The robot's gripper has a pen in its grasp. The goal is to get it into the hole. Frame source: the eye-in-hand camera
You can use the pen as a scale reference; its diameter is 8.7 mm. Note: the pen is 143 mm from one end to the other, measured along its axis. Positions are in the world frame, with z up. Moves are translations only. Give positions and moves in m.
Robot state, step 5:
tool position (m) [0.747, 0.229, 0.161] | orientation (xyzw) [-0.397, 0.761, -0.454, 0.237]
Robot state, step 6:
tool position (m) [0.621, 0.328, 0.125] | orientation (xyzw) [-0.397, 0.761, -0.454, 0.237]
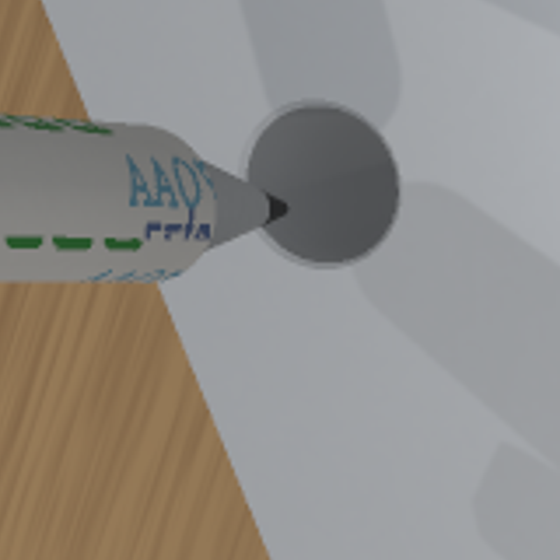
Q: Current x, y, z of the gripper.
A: [0.621, 0.328, 0.125]
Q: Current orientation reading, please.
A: [-0.397, 0.761, -0.454, 0.237]
